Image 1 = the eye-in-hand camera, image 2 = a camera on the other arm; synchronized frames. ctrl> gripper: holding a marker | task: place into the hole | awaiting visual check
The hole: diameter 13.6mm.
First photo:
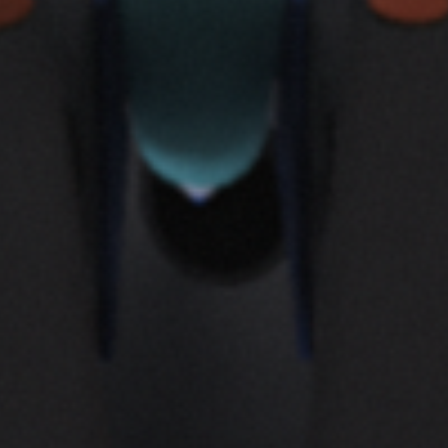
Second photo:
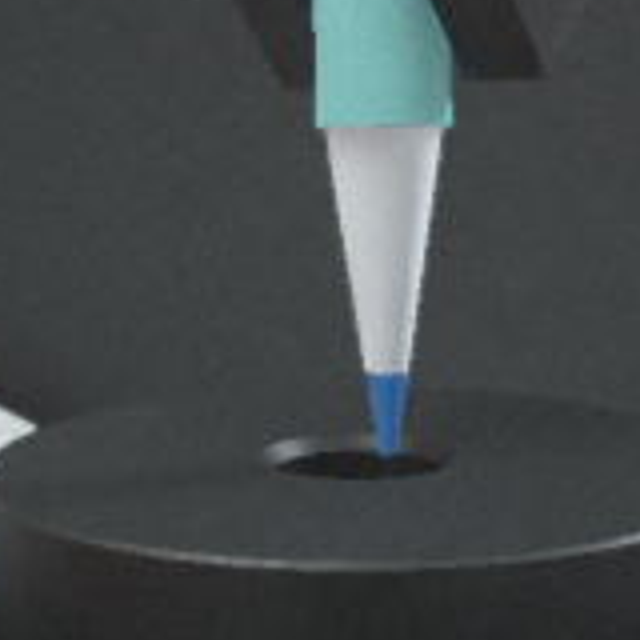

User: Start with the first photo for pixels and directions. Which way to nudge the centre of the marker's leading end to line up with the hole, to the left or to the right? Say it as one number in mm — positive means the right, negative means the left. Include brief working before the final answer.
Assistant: Leading end at (199, 193), hole at (223, 183)
Gap along the axis ≈ 0.2 mm
Pushed straight in, it lands at (199, 194)
Its miss has a component of 23.9 px to the left
Scale that way ≈ 10.82 px/mm
Offset = 23.9 / 10.82 = 2.2 mm
Answer: 2.2
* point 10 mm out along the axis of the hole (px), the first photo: (223, 152)
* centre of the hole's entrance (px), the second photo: (358, 454)
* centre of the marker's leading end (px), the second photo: (387, 454)
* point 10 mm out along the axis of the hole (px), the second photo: (357, 325)
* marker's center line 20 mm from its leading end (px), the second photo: (384, 197)
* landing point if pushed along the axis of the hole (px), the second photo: (387, 456)

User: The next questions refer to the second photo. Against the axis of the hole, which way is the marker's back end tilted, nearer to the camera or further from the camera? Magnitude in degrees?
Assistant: 0°
